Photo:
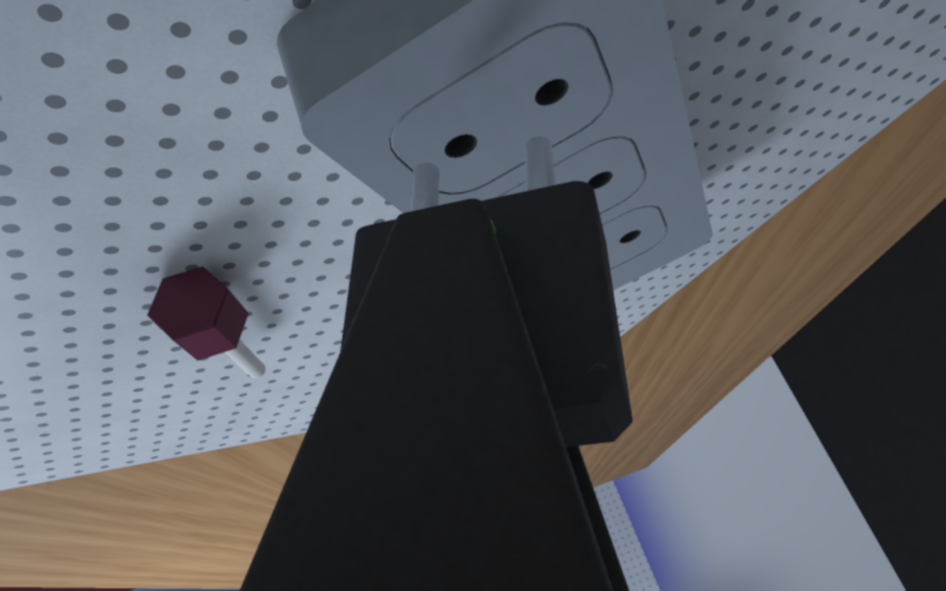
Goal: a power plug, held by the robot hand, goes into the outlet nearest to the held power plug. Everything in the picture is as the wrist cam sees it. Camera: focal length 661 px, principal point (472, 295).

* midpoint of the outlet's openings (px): (505, 119)
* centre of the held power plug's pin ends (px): (481, 157)
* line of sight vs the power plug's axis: 43 deg
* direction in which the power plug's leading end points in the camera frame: [0.00, -0.82, 0.57]
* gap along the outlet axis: 11.4 mm
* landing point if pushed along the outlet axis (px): (458, 106)
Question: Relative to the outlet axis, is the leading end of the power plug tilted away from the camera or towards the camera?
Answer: away
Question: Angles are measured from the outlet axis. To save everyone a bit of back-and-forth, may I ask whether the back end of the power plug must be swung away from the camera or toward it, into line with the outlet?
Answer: Away
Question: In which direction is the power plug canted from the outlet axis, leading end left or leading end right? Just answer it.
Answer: right
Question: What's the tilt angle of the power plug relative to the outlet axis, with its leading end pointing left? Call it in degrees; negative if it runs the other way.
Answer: -15
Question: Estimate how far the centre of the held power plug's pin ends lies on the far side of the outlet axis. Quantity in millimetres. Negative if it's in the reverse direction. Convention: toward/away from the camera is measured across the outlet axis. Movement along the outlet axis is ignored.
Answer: -9.2
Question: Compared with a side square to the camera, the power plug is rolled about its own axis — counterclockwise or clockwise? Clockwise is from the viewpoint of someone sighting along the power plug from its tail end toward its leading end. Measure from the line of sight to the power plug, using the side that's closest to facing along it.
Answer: counterclockwise
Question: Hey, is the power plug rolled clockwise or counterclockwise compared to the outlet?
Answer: clockwise
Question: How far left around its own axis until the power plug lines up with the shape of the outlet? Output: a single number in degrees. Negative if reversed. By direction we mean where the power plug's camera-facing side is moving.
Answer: +9
